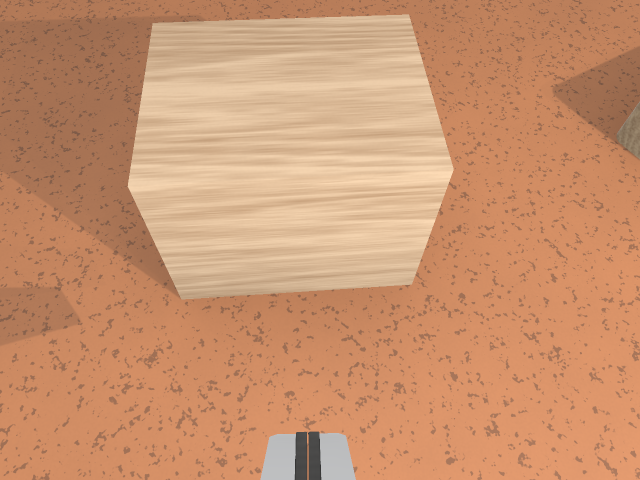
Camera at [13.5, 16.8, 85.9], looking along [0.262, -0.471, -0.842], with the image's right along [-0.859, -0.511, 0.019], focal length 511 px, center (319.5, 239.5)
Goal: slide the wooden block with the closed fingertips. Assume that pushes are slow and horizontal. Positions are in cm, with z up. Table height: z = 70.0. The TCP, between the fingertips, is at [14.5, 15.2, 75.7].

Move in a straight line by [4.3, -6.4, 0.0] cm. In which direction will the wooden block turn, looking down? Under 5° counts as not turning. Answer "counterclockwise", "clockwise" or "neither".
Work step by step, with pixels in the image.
The push goes from [307, 447] to [293, 142].
In the image, it goes mostly up.
The center of mass is at [290, 162]. Projected to the push's height, it's at [288, 99].
The push's line passes through the center of mass.
Pushing up, through the center of mass, slides it with almost no turn.
Answer: neither
